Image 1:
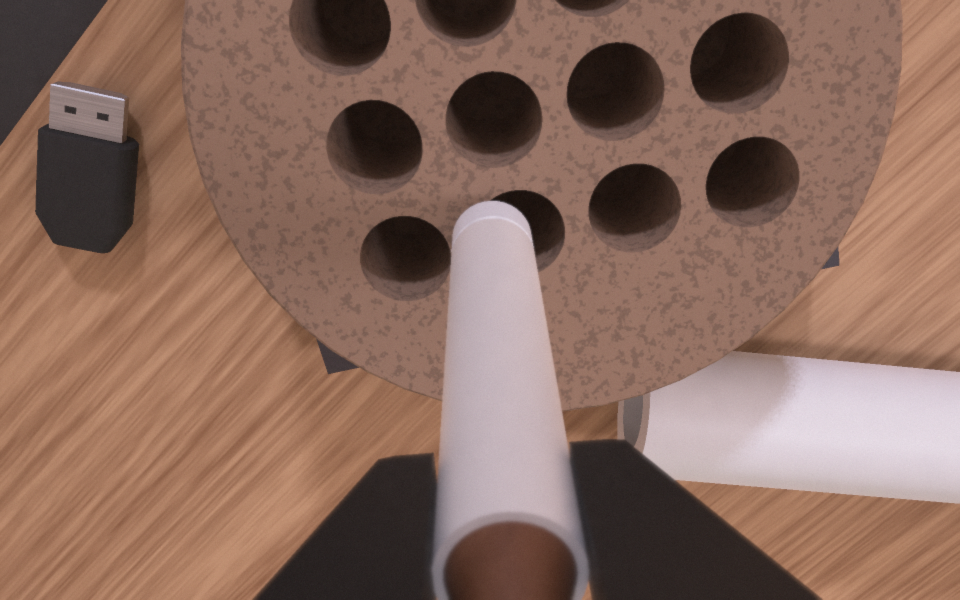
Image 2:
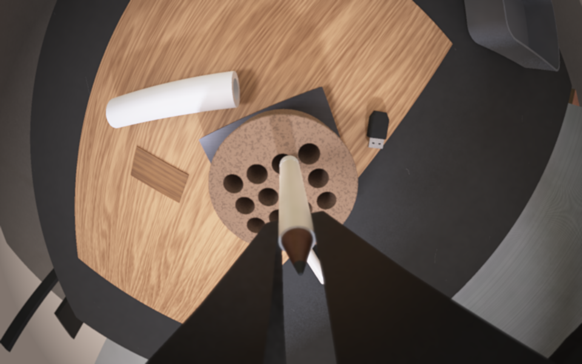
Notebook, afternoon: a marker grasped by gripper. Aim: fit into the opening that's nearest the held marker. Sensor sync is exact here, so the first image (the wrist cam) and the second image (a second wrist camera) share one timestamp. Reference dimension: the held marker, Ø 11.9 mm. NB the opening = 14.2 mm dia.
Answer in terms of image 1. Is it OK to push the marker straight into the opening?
Not yet. Shift the marker 4.2 mm to the right. Then slide it straight in.

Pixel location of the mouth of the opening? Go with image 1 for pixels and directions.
[519, 234]

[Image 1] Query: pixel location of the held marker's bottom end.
[491, 236]

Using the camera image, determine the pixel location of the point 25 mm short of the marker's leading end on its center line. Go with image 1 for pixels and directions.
[495, 303]

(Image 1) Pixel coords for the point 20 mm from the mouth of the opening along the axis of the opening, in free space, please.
[527, 284]

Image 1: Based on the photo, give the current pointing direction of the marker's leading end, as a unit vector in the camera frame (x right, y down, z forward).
[-0.01, -0.41, 0.91]

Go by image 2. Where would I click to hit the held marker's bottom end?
[289, 164]

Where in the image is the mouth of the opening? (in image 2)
[282, 164]

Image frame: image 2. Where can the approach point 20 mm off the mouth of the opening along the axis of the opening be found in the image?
[282, 175]

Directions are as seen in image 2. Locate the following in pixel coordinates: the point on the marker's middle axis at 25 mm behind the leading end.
[290, 179]

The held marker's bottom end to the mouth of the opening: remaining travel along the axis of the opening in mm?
1.4 mm

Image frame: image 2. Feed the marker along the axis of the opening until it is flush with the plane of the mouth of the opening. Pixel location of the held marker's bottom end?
[289, 163]

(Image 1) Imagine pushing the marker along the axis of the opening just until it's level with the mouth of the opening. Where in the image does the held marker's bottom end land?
[491, 233]
